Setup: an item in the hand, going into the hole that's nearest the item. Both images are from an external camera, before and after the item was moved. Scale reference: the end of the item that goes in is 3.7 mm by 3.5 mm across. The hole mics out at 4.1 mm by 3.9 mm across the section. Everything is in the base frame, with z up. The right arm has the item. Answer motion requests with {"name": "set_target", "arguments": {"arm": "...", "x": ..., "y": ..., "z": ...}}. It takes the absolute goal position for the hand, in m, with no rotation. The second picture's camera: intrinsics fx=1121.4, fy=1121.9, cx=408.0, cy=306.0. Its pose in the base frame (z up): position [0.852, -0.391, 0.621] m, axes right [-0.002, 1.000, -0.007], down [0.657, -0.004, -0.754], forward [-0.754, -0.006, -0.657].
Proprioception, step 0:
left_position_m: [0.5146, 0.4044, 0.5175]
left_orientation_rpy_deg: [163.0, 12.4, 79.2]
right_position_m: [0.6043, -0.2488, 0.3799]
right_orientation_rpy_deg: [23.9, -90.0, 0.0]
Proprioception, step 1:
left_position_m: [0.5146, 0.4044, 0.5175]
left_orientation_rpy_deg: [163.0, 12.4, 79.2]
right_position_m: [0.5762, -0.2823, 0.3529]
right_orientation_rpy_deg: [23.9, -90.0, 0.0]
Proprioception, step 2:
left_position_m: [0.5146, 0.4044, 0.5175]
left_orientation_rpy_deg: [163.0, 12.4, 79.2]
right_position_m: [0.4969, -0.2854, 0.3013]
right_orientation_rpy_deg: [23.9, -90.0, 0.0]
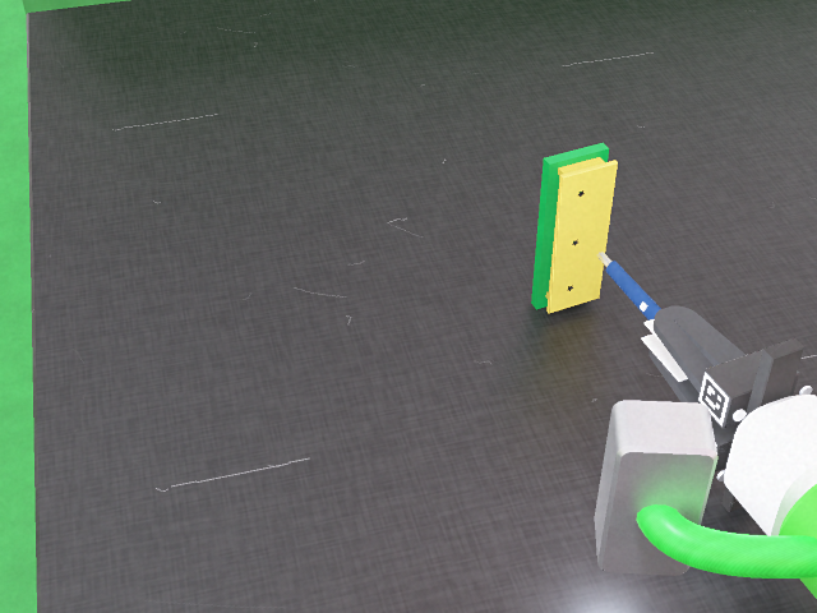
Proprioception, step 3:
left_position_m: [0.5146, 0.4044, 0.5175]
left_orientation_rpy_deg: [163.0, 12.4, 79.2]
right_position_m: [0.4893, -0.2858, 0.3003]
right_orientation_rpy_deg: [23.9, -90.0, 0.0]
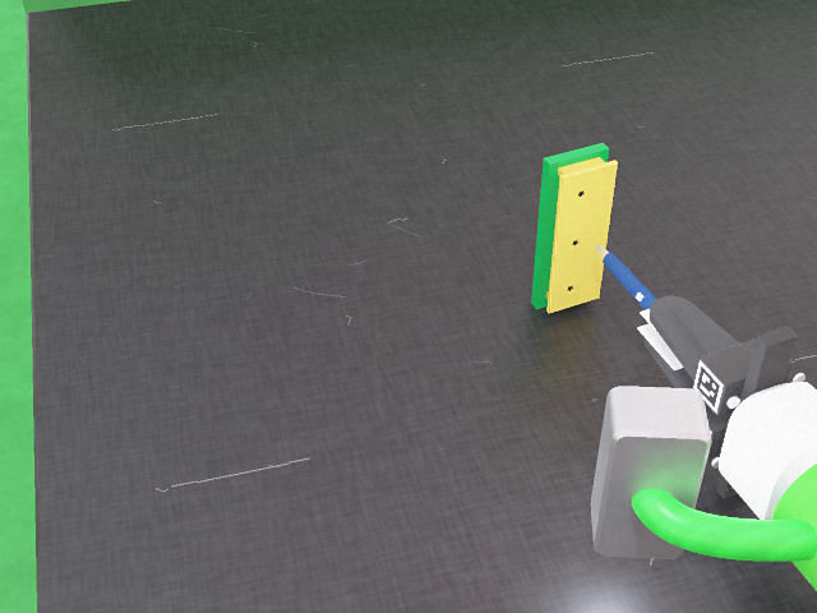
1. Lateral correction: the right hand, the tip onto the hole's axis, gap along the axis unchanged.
{"name": "set_target", "arguments": {"arm": "right", "x": 0.4923, "y": -0.2927, "z": 0.3000}}

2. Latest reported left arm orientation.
[163.0, 12.4, 79.2]

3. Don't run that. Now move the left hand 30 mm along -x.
{"name": "set_target", "arguments": {"arm": "left", "x": 0.4846, "y": 0.4044, "z": 0.5175}}
